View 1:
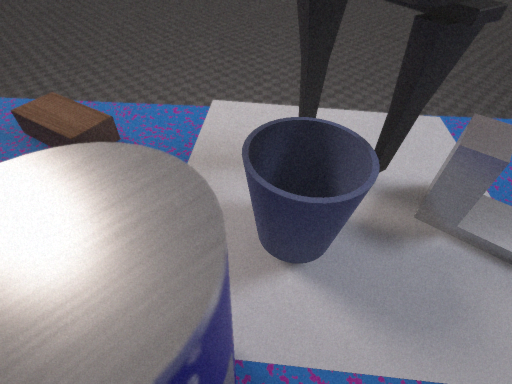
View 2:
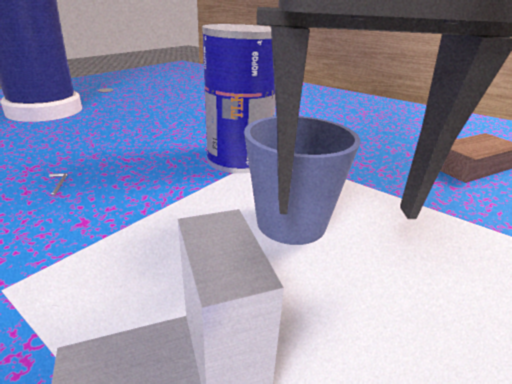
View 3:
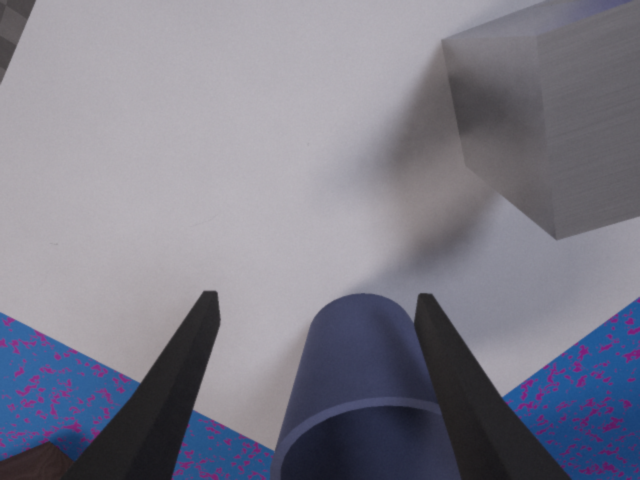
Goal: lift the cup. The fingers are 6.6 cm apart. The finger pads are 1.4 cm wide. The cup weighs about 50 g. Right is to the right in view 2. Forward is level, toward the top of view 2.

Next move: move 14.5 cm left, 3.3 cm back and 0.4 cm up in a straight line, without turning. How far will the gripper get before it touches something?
All the way
